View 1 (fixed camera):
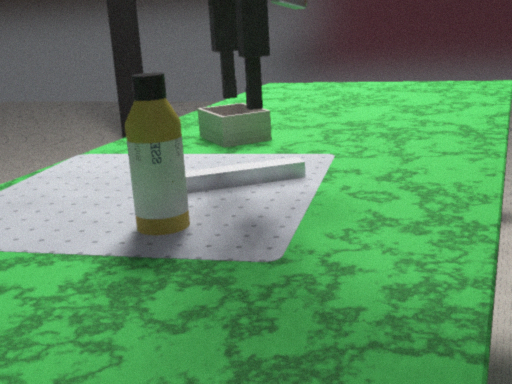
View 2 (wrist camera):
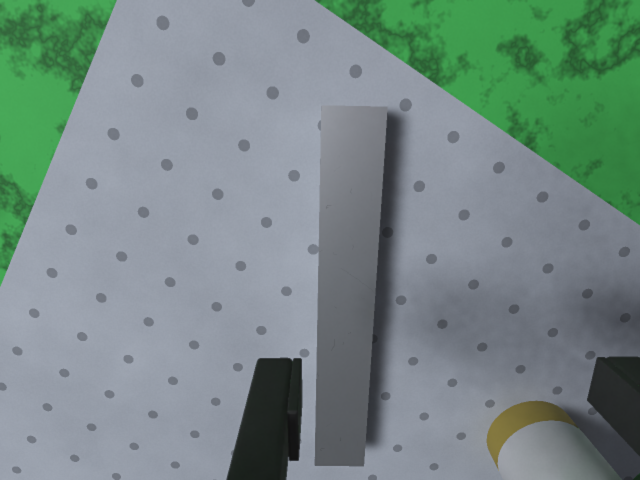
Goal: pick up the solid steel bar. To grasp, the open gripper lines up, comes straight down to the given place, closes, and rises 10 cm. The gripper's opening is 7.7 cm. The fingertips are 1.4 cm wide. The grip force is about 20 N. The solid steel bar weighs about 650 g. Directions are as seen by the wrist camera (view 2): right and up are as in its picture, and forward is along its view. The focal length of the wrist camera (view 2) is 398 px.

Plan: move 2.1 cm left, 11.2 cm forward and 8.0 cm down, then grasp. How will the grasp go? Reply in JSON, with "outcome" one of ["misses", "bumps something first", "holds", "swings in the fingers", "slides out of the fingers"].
{"outcome": "swings in the fingers"}

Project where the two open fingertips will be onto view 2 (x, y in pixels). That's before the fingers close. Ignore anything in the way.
(272, 453) and (413, 453)

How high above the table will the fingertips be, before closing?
0.8 cm
